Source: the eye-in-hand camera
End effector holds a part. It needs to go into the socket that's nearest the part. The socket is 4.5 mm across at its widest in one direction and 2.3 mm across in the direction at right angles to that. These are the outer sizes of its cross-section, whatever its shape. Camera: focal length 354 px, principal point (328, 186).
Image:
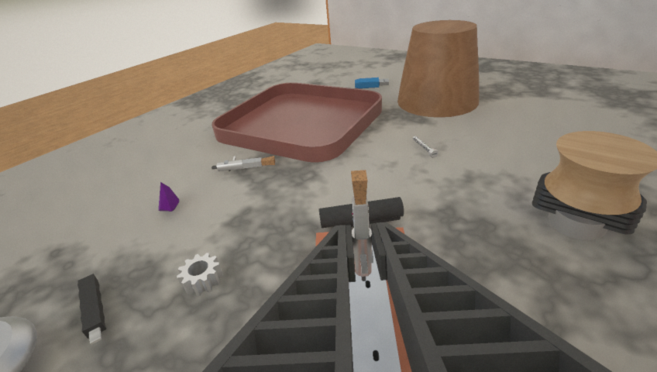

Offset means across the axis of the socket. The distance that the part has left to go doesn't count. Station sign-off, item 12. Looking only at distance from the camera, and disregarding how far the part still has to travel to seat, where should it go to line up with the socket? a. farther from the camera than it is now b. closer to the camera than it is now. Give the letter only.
a
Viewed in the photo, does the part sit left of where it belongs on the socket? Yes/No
Yes
